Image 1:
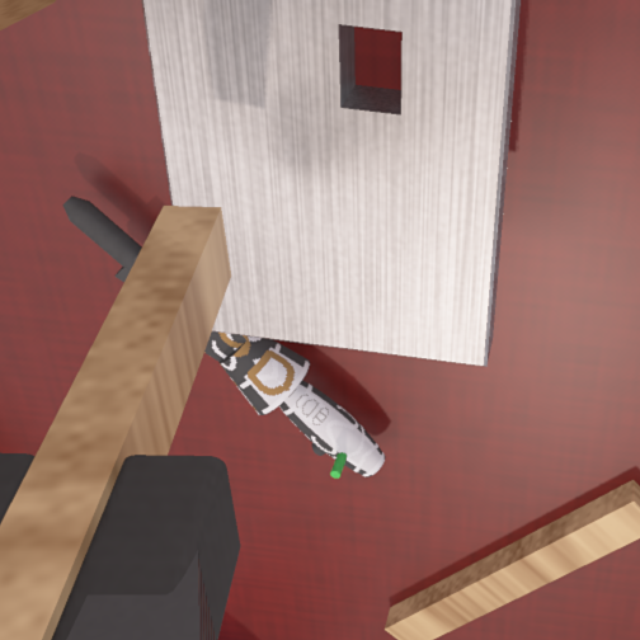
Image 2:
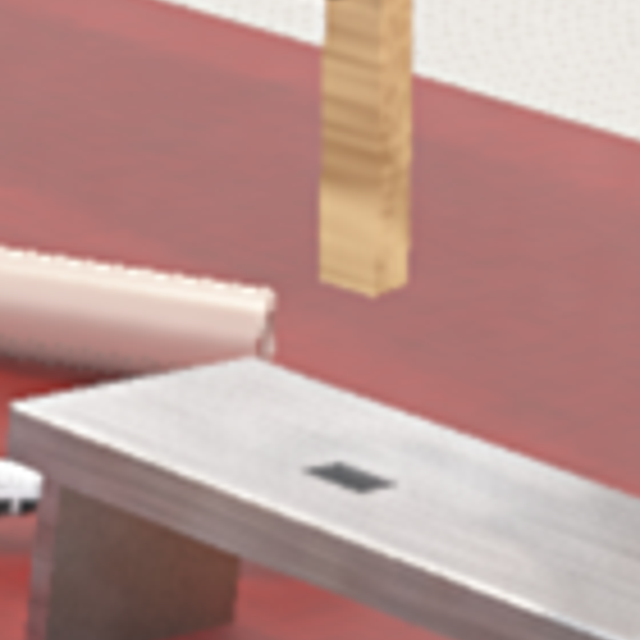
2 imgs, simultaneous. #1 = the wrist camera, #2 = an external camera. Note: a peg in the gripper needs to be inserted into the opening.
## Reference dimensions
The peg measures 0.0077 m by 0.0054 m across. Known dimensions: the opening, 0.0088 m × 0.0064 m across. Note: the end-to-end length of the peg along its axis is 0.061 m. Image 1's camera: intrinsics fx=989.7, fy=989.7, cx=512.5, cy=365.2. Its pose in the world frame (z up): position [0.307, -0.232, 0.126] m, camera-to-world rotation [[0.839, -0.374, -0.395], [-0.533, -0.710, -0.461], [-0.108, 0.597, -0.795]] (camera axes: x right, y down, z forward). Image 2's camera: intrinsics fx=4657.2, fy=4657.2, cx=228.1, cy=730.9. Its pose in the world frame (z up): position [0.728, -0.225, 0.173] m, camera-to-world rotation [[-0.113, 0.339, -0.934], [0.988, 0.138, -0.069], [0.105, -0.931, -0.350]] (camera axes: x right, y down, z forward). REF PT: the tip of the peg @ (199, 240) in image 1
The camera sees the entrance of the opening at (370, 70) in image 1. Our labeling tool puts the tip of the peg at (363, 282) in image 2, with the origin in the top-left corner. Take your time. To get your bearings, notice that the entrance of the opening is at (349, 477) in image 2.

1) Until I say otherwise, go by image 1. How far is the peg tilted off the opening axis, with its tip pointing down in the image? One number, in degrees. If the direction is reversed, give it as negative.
-1
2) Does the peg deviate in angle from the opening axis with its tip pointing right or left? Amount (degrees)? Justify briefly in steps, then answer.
Tip at (199, 240)
30 mm back along its center line: (109, 450)
If it were straight, that would be at (50, 444)
The difference has a component of 55.2 px right
At about 13.13 px/mm, that's 55.2 / 13.13 = 4.2 mm
Its rear end leans asin(4.2 / 30) = 8° that way, so its tip points left
Answer: left, 8°
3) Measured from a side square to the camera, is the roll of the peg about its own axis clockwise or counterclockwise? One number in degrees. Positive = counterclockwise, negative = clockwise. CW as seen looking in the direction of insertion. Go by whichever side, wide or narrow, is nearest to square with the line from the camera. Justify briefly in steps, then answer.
Across its tip, its midline runs from (170, 239) to (227, 241)
Square to the camera, that would run from (171, 229) to (225, 251)
So it's rolled about 27° counterclockwise
Answer: 27
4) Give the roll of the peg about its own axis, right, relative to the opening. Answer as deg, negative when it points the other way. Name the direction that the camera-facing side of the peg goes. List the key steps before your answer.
Across its tip, its midline runs from (170, 239) to (227, 241)
Matched to the opening, that would run from (170, 239) to (227, 242)
So it's rolled about 2° left
Answer: -2
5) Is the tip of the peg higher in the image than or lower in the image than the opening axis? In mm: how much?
lower, 11.5 mm
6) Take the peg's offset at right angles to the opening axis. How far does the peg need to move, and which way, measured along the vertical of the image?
11.5 mm toward the top
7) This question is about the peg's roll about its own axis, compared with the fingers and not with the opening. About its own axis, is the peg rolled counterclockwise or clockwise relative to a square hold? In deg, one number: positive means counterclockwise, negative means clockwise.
0
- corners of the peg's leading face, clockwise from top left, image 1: (164, 204), (221, 206), (231, 274), (177, 273)
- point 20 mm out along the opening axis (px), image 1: (318, 154)
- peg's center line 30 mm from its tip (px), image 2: (368, 9)
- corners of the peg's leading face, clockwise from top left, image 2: (319, 279), (352, 266), (407, 284), (374, 297)
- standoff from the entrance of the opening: 16.1 mm
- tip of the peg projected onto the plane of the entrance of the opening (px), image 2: (345, 426)
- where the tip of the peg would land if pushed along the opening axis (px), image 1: (251, 168)
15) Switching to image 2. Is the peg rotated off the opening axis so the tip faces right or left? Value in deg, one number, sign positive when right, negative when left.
5
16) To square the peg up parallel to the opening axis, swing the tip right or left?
left
